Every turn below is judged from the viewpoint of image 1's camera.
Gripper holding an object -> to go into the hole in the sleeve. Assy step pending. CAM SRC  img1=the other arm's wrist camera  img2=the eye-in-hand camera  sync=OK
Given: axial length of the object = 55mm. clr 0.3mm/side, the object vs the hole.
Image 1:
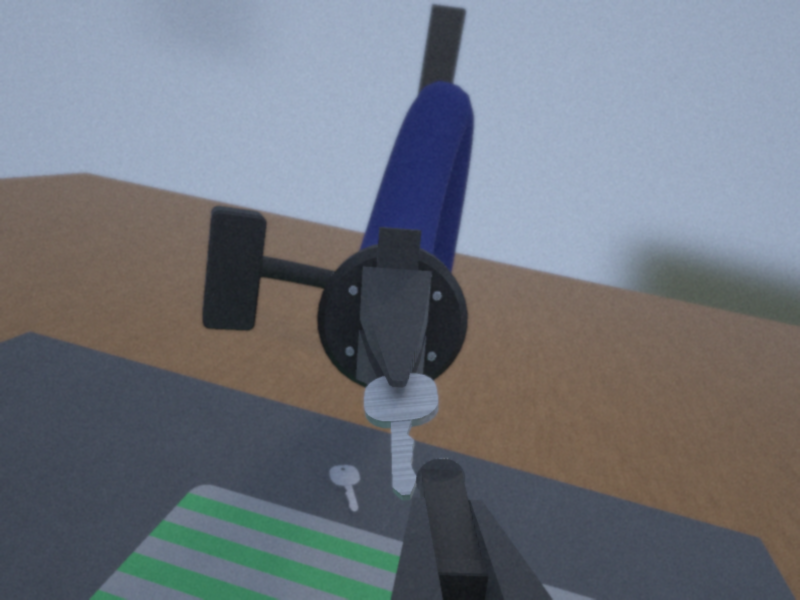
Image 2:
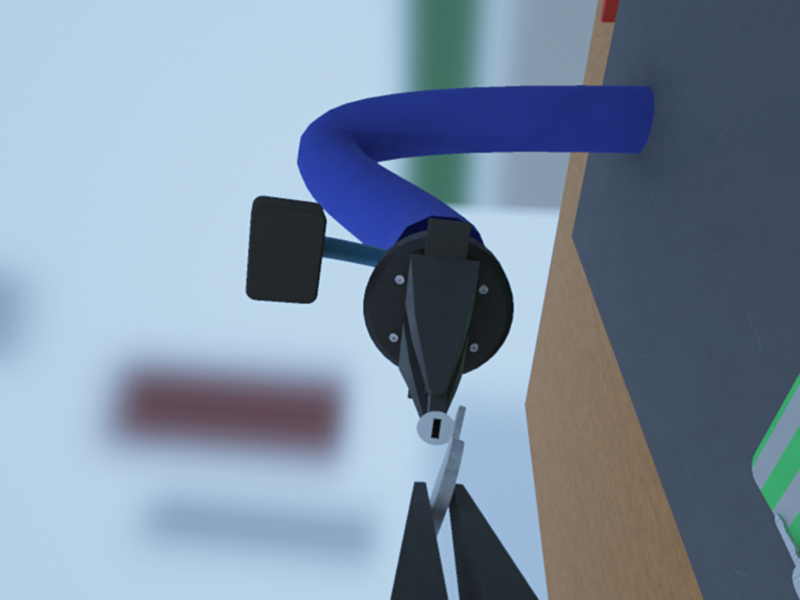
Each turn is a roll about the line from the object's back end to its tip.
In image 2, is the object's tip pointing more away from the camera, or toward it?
away
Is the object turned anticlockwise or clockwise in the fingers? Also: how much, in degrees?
10 deg anticlockwise
